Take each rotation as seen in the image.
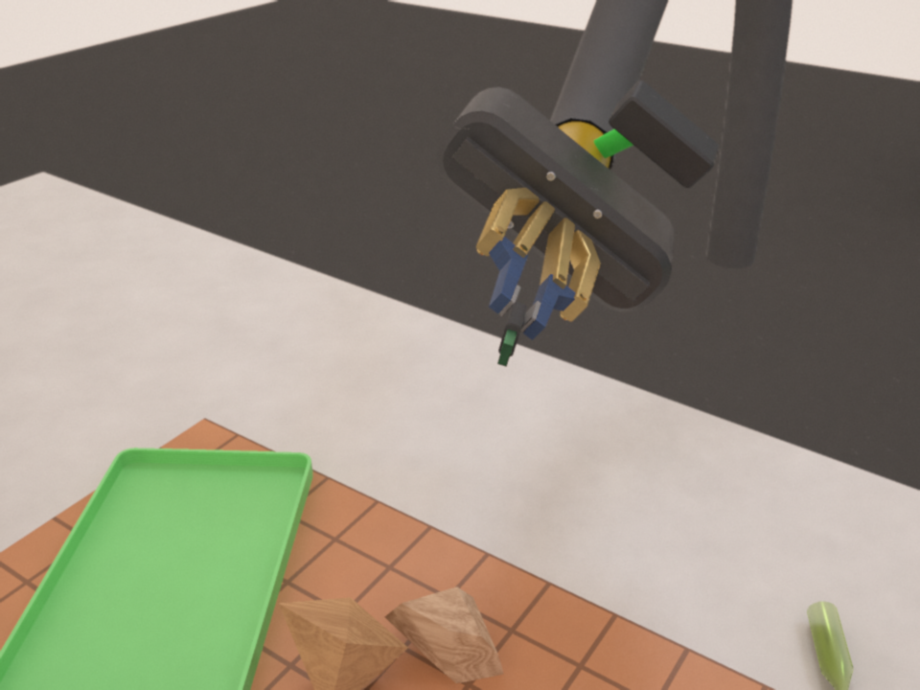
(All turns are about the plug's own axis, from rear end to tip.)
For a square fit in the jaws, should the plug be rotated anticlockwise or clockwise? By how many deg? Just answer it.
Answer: Clockwise, 23.2°

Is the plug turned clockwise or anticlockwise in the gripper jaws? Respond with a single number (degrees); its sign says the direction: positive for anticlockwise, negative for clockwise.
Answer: 23.2

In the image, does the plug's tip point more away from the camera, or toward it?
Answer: Toward
